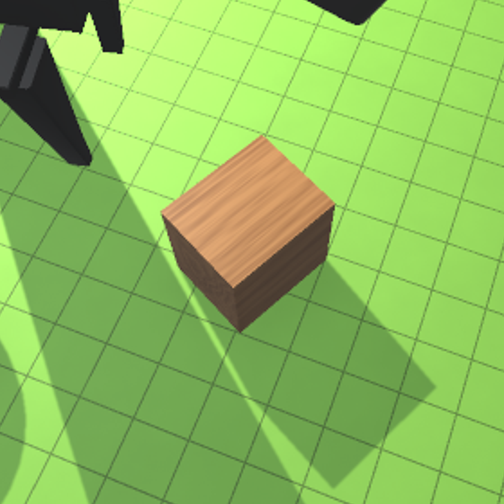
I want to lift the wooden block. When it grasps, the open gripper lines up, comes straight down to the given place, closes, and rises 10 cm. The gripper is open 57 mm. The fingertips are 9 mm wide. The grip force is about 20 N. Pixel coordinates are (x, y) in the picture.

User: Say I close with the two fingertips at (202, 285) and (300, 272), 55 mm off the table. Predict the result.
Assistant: It slips out as the fingers close.
